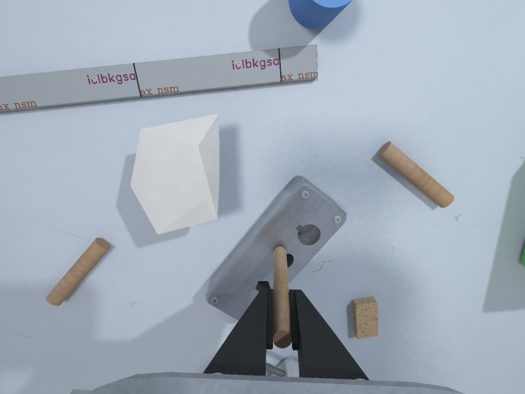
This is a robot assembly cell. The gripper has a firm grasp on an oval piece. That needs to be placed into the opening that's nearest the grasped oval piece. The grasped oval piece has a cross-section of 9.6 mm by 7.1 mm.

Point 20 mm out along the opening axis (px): (290, 283)
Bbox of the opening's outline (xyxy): [277, 253, 293, 269]
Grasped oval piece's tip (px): (280, 253)
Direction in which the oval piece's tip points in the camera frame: [0.04, -0.41, 0.91]
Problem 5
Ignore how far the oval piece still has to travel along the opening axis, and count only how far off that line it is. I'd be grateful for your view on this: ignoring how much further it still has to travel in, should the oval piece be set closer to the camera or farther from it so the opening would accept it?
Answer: farther
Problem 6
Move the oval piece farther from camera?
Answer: Yes
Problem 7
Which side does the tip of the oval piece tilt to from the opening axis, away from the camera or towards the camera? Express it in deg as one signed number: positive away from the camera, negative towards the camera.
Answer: -5.0
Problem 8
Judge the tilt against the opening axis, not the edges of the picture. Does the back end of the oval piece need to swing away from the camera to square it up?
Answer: No
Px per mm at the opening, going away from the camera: 1.6
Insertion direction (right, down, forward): [-0.05, -0.31, 0.95]
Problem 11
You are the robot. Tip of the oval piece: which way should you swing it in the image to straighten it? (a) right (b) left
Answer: b
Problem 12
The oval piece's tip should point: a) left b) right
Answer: a
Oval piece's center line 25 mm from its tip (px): (280, 285)
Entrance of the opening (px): (285, 261)
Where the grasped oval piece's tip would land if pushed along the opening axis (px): (279, 251)
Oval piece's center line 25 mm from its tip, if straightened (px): (285, 281)
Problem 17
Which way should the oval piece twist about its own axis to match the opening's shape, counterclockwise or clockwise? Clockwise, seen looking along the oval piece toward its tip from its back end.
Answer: Clockwise
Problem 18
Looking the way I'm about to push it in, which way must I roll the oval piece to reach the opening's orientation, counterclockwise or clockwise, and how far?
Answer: Clockwise, 38.1°.
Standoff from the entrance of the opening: 2.1 mm
